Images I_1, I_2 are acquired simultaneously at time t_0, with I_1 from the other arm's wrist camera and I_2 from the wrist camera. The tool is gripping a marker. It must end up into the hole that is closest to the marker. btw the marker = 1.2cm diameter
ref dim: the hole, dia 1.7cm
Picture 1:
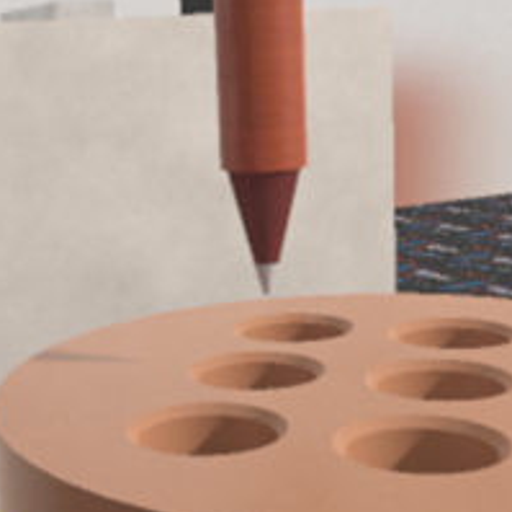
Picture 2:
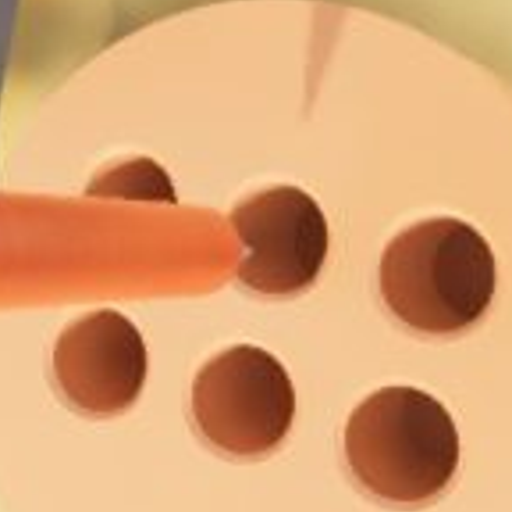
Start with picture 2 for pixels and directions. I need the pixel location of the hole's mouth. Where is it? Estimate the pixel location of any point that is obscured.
(271, 238)

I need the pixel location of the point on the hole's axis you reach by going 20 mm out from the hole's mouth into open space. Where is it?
(222, 236)

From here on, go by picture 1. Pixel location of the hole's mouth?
(256, 369)

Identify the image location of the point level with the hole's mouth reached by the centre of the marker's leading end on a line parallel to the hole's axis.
(270, 369)

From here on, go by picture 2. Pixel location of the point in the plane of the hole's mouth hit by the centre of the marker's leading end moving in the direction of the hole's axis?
(272, 250)

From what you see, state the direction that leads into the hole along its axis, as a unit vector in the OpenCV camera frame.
[0.45, 0.00, 0.89]

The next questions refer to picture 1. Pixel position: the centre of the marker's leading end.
(267, 293)

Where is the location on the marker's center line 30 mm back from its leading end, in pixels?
(260, 76)

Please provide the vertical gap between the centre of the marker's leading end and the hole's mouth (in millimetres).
10.9 mm

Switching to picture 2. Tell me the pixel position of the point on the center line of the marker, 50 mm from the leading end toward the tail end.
(86, 250)

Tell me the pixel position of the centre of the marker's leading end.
(246, 250)

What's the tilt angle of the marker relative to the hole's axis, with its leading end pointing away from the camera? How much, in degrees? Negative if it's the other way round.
0
